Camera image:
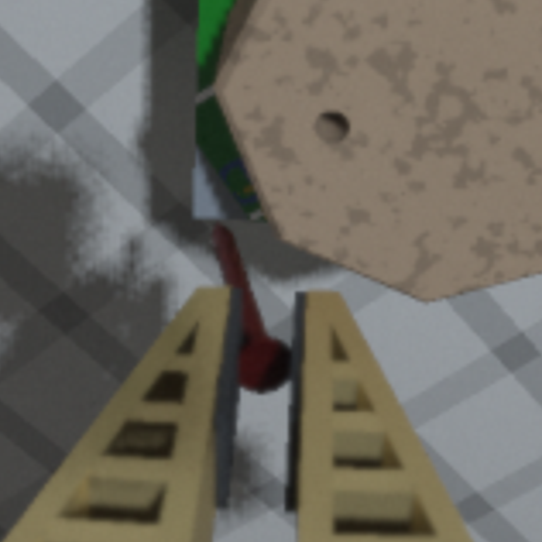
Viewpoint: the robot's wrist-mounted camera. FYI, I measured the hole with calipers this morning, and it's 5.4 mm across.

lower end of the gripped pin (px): [217, 222]
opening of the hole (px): [332, 127]
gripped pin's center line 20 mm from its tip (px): [237, 283]
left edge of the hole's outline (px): [314, 125]
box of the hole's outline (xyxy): [314, 110, 350, 142]
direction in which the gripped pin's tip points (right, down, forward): [-0.16, -0.46, 0.87]
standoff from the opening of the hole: 1.6 mm
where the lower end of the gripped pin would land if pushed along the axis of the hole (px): [218, 217]
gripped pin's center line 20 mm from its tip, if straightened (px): [204, 297]

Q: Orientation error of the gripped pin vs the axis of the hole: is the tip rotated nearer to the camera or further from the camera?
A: further

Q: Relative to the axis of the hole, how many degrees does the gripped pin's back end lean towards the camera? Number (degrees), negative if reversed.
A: 7

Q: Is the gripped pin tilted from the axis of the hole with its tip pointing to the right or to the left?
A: left

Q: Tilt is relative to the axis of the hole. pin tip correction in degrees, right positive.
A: 12

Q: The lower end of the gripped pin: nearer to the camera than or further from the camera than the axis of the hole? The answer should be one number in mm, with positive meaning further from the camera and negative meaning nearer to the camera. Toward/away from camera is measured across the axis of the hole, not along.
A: 17.5
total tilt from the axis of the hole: 14°
